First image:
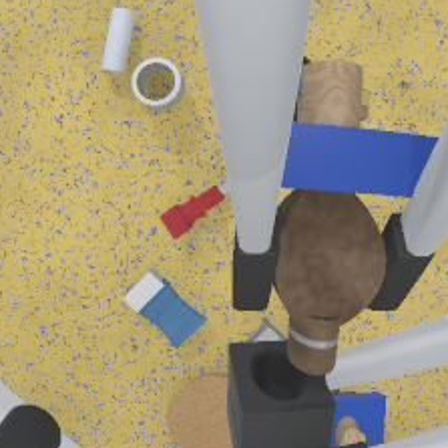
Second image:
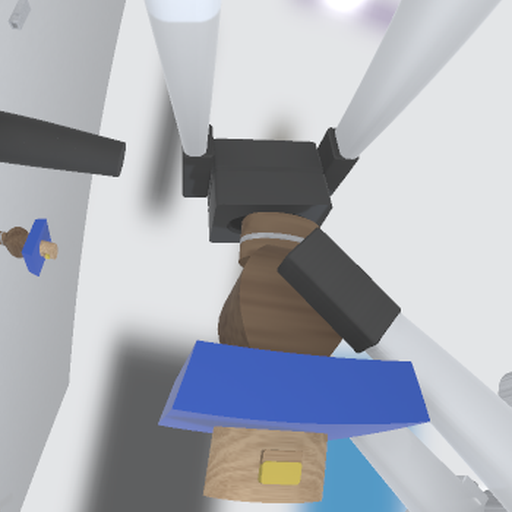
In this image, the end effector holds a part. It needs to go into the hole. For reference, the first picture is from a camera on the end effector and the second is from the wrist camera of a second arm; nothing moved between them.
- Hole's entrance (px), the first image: (277, 372)
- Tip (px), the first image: (310, 358)
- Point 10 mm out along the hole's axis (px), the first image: (279, 339)
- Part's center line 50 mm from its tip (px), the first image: (326, 162)
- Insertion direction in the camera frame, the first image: [0.01, 0.92, 0.39]
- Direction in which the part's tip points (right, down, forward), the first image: [-0.04, 0.97, 0.23]
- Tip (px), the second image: (283, 225)
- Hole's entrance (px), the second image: (269, 225)
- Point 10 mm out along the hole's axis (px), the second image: (273, 254)
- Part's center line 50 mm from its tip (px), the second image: (274, 404)
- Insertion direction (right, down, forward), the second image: [0.00, -0.83, 0.56]
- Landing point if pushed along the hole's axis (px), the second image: (280, 211)
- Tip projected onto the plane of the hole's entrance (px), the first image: (308, 374)
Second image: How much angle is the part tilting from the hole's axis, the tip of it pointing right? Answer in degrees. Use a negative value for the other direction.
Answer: 7.9
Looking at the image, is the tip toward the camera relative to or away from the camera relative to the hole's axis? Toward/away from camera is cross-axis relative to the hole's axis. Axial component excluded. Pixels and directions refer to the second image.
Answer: Toward
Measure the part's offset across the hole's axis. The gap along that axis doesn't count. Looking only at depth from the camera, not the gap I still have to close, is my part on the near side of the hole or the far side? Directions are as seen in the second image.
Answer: It's on the near side.
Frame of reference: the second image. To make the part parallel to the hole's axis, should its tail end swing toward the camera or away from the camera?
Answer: Away
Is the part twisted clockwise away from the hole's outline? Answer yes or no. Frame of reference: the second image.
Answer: Yes
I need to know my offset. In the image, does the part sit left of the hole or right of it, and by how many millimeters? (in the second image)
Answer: Right of it, 4.2 mm
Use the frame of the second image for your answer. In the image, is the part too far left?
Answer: No
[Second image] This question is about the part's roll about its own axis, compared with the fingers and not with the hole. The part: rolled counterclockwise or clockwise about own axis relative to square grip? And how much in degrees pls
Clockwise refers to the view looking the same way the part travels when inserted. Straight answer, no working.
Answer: 0.0°
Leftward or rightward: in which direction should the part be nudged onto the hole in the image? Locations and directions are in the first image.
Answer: Leftward
